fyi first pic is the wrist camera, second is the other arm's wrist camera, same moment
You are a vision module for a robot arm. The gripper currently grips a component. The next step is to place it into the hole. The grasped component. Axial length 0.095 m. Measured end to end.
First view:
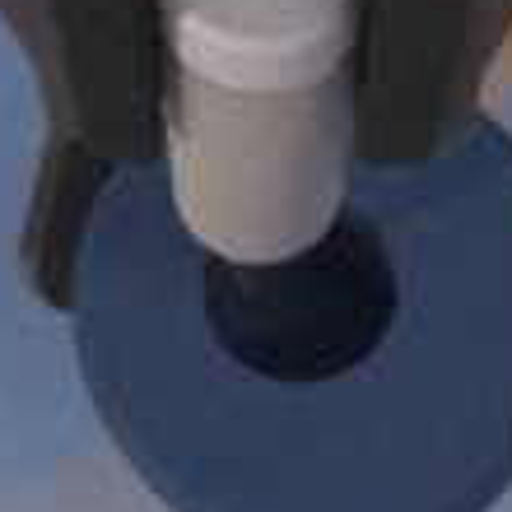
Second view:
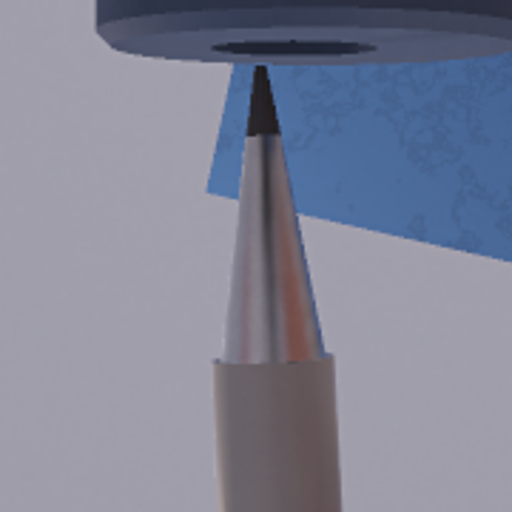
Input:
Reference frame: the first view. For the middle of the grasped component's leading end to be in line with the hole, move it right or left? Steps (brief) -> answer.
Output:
Leading end at (257, 287), hole at (300, 285)
Gap along the axis ≈ 2.2 mm
Pushed straight in, it lands at (258, 291)
Its miss has a component of 41.6 px left
Scale that way ≈ 8.53 px/mm
Offset = 41.6 / 8.53 = 4.9 mm
Final answer: right
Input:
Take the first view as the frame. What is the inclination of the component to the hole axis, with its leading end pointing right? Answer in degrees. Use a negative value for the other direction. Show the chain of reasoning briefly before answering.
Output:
Leading end at (257, 287)
50 mm back along its center line: (258, 147)
If it were straight, that would be at (226, 172)
The difference has a component of 31.3 px right
At about 10.7 px/mm, that's 31.3 / 10.7 = 2.9 mm
Its back end leans asin(2.9 / 50) = 3° that way, so its leading end points left
Final answer: -3
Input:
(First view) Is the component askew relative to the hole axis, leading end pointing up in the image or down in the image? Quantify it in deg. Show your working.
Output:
Leading end at (257, 287)
50 mm back along its center line: (258, 147)
If it were straight, that would be at (226, 172)
The difference has a component of 25.0 px up in the image
At about 10.32 px/mm, that's 25.0 / 10.32 = 2.4 mm
Its back end leans asin(2.4 / 50) = 3° that way, so its leading end points down in the image
Final answer: 3° down
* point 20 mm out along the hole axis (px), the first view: (293, 245)
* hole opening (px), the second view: (294, 48)
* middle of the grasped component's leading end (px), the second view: (260, 65)
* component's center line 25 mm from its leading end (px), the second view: (268, 248)
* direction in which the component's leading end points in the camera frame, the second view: [-0.05, -0.99, 0.16]
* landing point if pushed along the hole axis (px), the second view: (260, 49)
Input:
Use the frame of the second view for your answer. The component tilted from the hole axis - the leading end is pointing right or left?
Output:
left
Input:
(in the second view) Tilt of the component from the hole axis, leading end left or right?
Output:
left
